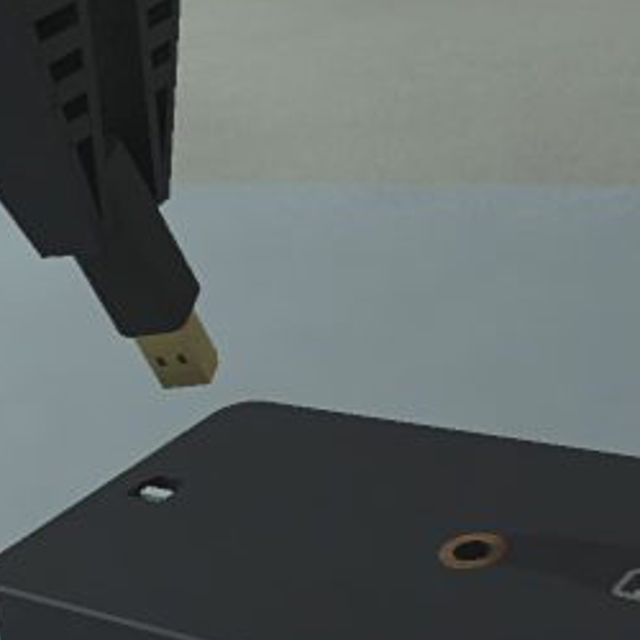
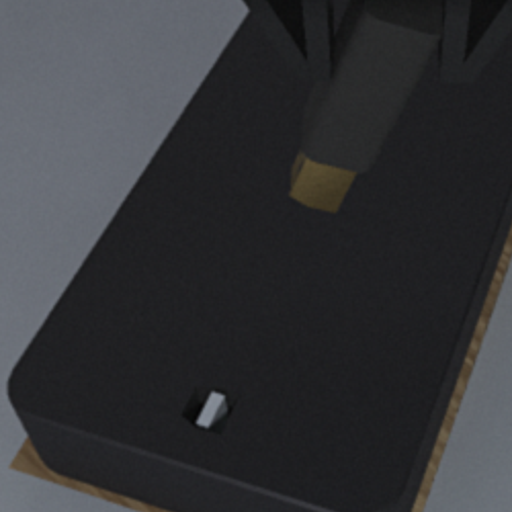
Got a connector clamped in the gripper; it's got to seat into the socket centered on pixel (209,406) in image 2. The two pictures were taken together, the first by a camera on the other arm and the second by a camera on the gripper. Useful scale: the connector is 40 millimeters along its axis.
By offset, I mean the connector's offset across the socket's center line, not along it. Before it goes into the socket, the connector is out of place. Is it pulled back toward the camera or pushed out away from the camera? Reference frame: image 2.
Pushed out
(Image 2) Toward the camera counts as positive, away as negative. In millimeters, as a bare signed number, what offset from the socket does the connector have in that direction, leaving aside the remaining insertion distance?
-18.1
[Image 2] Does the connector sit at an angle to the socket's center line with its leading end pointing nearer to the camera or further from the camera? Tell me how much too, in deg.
further, 8°
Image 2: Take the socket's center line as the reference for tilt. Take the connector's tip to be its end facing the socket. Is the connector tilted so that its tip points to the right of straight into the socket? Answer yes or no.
no
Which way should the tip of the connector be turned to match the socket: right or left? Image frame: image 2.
Right
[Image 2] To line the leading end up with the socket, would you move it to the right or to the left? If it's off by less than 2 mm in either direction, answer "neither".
left
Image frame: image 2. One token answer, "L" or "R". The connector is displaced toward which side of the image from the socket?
R
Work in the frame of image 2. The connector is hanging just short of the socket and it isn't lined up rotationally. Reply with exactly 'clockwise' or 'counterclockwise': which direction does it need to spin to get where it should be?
clockwise
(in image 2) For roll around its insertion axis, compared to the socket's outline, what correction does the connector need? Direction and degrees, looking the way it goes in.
Clockwise 18°
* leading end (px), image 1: (194, 371)
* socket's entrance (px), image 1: (156, 487)
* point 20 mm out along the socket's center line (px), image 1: (129, 382)
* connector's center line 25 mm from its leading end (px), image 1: (123, 244)
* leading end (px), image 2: (313, 187)
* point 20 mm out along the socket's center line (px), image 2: (193, 337)
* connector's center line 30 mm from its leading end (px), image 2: (378, 52)
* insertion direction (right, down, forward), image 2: [0.00, 0.60, 0.80]
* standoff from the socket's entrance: 29.3 mm
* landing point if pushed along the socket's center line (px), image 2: (320, 302)
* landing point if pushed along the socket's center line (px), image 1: (234, 539)
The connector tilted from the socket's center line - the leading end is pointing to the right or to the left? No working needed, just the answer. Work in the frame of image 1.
right
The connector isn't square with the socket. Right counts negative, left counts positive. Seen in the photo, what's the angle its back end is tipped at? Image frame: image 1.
13°
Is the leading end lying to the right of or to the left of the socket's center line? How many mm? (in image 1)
right, 10.3 mm
